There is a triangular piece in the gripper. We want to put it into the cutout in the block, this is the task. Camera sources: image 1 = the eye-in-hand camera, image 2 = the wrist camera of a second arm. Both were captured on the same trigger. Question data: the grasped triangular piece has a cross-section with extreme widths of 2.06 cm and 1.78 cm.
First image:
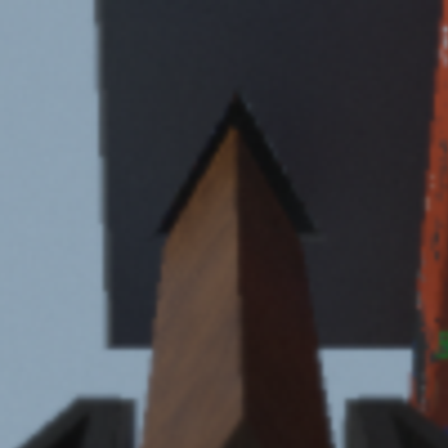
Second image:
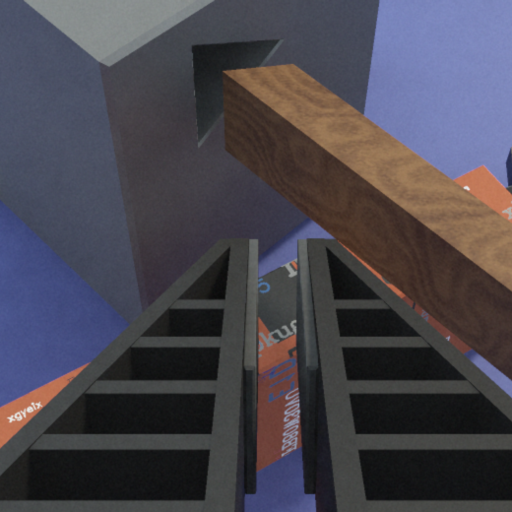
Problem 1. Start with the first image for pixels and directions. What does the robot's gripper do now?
It's lined up and straight, so slide it straight in.
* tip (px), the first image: (233, 205)
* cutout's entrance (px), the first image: (238, 190)
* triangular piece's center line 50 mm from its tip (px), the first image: (236, 317)
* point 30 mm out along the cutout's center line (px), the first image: (240, 247)
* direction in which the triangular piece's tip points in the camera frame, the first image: [0.00, -0.41, 0.91]
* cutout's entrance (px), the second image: (226, 78)
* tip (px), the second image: (247, 95)
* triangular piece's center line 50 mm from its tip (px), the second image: (459, 257)
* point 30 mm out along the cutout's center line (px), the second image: (343, 168)
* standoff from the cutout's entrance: 6 mm
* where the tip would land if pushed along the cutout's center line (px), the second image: (223, 77)
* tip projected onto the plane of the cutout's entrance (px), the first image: (233, 193)
